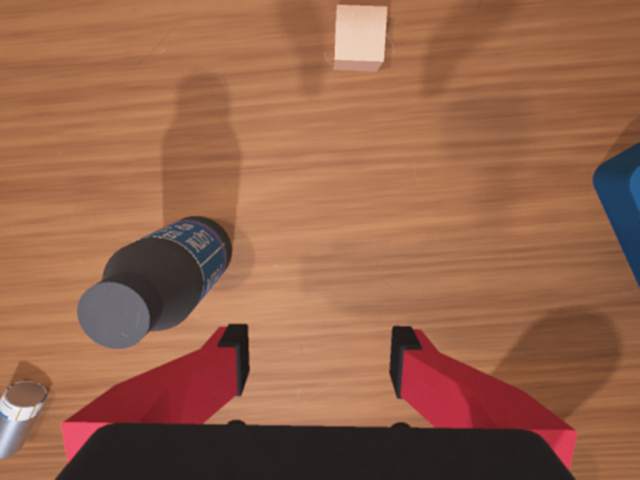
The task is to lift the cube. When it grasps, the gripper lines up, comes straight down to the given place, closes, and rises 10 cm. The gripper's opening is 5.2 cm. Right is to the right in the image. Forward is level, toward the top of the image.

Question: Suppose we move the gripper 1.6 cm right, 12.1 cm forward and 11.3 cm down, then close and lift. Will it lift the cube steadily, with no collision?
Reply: Yes
